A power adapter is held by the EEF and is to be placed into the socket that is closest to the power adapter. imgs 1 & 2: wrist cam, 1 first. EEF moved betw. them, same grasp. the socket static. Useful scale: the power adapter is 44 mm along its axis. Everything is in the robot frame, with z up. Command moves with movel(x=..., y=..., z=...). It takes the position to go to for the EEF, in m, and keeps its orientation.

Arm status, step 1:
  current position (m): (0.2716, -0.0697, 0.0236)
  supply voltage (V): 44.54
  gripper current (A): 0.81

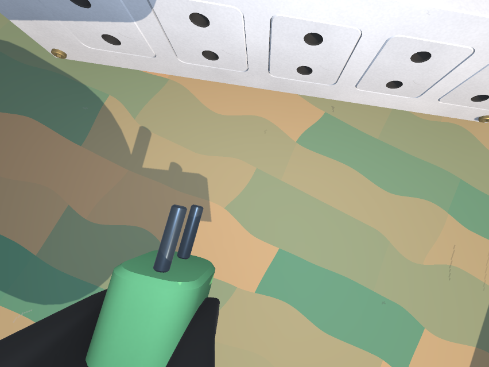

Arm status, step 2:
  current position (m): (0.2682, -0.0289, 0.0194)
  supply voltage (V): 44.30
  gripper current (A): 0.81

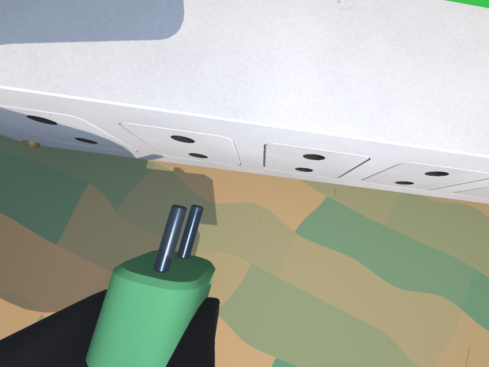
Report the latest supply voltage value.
44.30 V

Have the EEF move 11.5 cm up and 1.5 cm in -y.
movel(x=0.2682, y=-0.0439, z=0.1344)

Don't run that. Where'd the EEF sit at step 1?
(0.2716, -0.0697, 0.0236)
